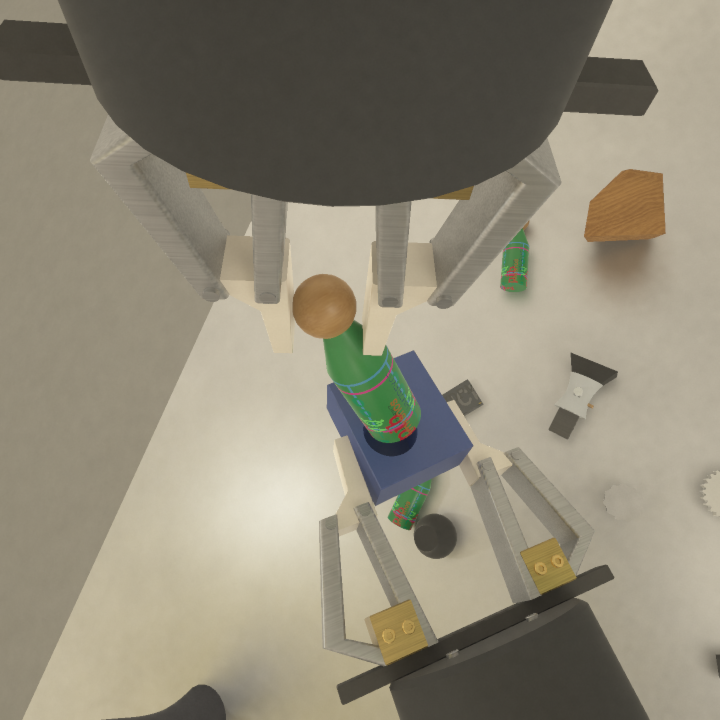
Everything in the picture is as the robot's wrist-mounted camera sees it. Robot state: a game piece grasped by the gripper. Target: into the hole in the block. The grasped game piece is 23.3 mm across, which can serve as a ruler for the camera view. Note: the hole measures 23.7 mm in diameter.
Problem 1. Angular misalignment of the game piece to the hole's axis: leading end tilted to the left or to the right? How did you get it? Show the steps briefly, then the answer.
Leading end at x=394, y=418
50 mm back along its center line: x=345, y=340
If it were straight, that would be at x=413, y=357
The difference has a component of 71.3 px to the left
At about 2.96 px/mm, that's 71.3 / 2.96 = 24.1 mm
Its tail end leans asin(24.1 / 50) = 29° that way, so its leading end points to the right
Answer: Right
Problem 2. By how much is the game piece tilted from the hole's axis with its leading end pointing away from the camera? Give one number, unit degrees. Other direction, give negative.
-3
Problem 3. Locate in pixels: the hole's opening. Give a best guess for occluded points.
x=390, y=430
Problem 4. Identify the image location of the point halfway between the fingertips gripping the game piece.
x=328, y=333
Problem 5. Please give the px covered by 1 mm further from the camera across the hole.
2.1
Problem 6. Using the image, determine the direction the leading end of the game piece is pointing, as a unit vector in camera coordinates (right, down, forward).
[0.38, 0.63, 0.67]
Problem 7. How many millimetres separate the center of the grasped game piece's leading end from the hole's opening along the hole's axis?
12.3 mm
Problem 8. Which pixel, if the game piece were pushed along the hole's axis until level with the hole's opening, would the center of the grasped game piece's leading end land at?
x=390, y=430
